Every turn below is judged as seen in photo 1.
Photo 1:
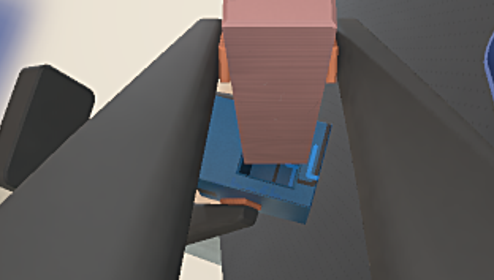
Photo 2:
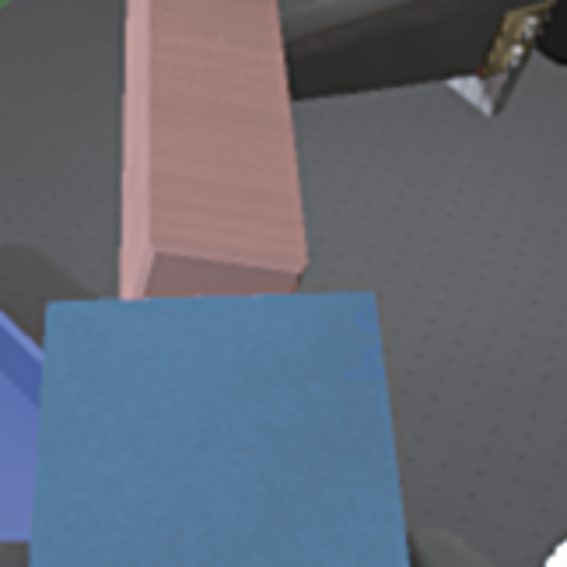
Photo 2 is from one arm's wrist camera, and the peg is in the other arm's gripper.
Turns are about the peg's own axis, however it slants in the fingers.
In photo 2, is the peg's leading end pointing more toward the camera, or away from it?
Toward
